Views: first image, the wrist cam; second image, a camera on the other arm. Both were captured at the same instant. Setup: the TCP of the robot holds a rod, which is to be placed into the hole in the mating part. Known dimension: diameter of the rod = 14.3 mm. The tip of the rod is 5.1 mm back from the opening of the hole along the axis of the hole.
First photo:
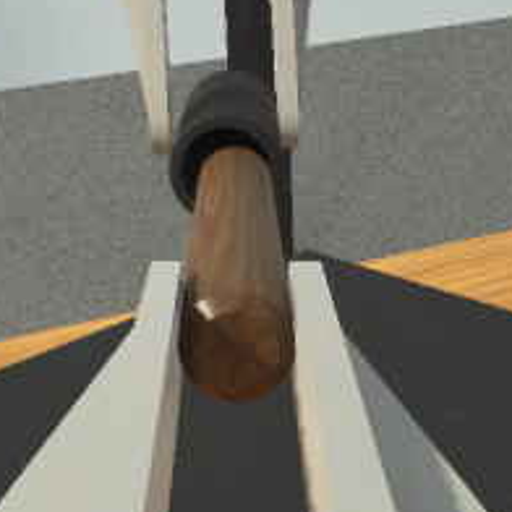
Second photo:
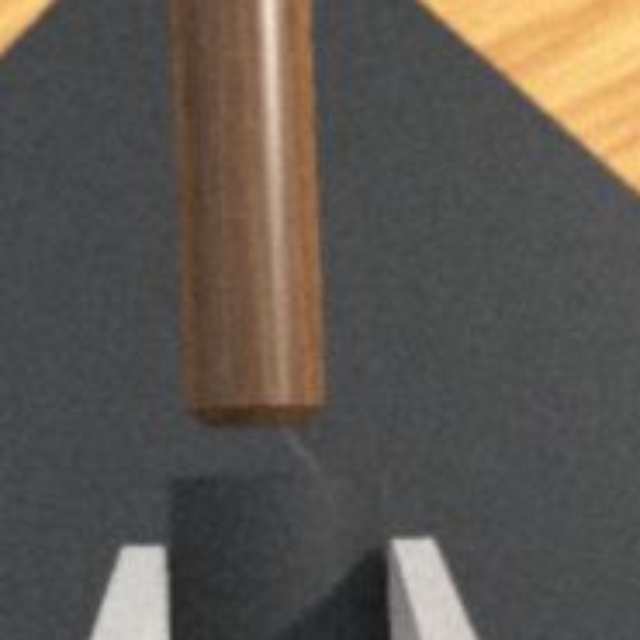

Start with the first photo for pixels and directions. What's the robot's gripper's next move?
Shift the rod 2.0 mm to the left. Then guide it straight in.
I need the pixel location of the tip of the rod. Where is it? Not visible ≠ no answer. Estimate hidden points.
(234, 180)
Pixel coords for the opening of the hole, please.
(225, 171)
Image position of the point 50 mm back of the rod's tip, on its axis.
(235, 250)
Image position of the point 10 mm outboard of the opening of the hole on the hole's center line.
(224, 182)
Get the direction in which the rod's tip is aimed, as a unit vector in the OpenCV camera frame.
[0.08, -0.21, 0.97]
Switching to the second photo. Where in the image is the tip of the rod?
(256, 426)
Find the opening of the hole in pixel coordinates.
(275, 474)
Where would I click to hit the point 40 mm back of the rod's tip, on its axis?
(242, 47)
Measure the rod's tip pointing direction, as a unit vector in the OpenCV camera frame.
[0.04, 1.00, -0.03]
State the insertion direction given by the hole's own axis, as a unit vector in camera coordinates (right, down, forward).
[0.02, 1.00, -0.04]
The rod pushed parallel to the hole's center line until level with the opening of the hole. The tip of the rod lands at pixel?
(257, 475)
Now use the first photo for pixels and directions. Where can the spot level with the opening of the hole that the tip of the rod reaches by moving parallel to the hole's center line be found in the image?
(235, 174)
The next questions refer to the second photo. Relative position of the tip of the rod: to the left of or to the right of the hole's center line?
Left
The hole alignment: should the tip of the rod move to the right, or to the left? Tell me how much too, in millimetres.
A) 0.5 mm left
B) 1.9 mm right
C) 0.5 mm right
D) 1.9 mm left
B
